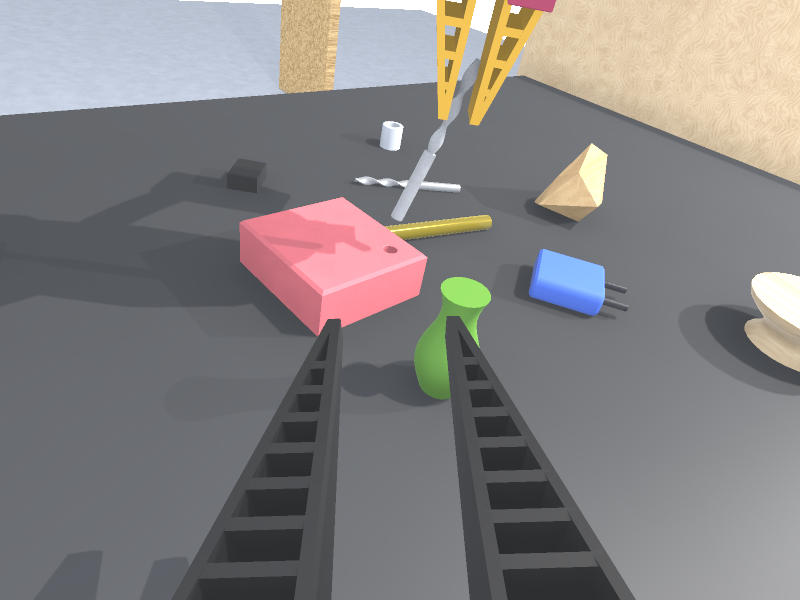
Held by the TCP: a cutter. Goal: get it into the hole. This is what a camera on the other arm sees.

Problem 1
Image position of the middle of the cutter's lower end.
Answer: (396, 218)
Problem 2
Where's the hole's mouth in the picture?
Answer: (390, 249)
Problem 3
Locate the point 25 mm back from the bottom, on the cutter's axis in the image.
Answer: (420, 172)
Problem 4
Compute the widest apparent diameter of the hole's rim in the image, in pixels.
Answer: 14
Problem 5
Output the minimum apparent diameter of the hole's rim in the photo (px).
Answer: 7
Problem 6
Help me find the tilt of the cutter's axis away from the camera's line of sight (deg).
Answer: 76
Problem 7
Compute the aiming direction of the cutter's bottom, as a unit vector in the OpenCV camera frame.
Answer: [-0.46, 0.82, 0.36]
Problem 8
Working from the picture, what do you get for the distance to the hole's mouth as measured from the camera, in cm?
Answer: 27.2 cm
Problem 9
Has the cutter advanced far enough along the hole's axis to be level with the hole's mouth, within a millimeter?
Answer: no
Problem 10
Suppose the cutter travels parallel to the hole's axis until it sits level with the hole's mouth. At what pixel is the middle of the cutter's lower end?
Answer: (390, 252)
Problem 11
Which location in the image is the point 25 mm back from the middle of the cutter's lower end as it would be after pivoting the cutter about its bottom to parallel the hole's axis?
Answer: (404, 170)
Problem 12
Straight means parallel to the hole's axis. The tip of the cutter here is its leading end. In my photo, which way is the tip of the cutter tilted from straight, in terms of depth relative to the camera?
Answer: Toward the camera
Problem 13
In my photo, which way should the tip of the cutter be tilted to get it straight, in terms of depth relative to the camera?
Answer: Away from the camera
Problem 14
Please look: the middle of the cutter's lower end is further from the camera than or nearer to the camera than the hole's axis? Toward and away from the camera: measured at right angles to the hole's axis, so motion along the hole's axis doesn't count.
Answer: nearer
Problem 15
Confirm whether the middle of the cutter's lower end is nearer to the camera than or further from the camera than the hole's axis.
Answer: nearer
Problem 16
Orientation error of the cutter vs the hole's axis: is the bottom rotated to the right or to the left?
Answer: left
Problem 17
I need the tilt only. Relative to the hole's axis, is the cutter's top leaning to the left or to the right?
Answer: right
